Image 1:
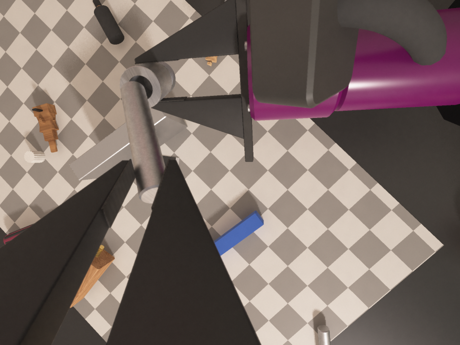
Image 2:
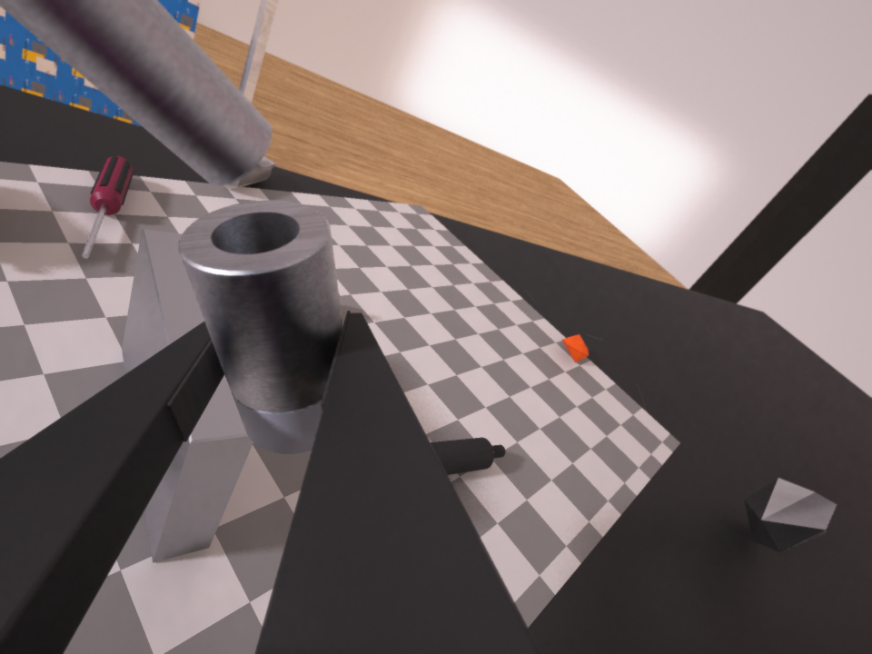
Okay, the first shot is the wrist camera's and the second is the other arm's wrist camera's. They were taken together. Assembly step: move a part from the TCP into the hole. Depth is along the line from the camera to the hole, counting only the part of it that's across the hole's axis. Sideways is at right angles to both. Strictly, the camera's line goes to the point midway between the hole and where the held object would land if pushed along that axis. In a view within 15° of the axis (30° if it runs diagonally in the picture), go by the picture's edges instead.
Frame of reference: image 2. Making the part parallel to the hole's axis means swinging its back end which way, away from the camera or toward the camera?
Away

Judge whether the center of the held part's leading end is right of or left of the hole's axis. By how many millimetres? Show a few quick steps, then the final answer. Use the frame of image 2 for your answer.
Tip at (242, 156), hole at (256, 231)
Gap along the axis ≈ 12.6 mm
Pushed straight in, it lands at (260, 232)
Its miss has a component of 4.4 px right
Scale that way ≈ 6.42 px/mm
Offset = 4.4 / 6.42 = 0.7 mm
Answer: 0.7 mm right

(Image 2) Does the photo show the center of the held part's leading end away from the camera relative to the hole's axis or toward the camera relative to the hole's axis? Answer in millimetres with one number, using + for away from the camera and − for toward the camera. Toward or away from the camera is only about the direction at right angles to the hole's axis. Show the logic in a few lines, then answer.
Image 2: tip at (242, 156), hole at (256, 231)
Image 1: tip at (132, 90), hole at (140, 88)
Let g be the gap along the axis, d the offset away from image 2's camera, and s the offset to the right in image 2
s ≈ 0.7 mm
In image 2 it looks 10.9 mm out along the axis: 0.88 g + 0.47 d = 10.9
In image 1 it looks 4.0 mm out along the axis: 0.35 g + 0.94 d + 0.02 s = 4.0
Solving: g = 12.6 mm, d = -0.5 mm
Answer: -0.5

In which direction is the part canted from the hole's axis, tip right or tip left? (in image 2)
Right

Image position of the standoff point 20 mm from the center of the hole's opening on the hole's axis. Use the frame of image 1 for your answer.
(128, 94)

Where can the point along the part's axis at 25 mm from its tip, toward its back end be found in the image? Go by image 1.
(139, 122)

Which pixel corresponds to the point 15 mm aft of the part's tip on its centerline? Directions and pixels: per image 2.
(149, 66)

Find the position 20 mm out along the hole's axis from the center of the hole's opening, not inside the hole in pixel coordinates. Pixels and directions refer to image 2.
(224, 101)

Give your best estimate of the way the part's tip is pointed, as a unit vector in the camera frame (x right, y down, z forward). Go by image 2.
[0.45, 0.45, 0.77]

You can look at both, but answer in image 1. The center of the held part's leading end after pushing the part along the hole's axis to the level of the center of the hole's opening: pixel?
(140, 86)

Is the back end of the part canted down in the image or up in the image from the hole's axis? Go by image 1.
Down

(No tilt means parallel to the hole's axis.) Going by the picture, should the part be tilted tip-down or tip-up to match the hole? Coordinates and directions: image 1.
tip-down
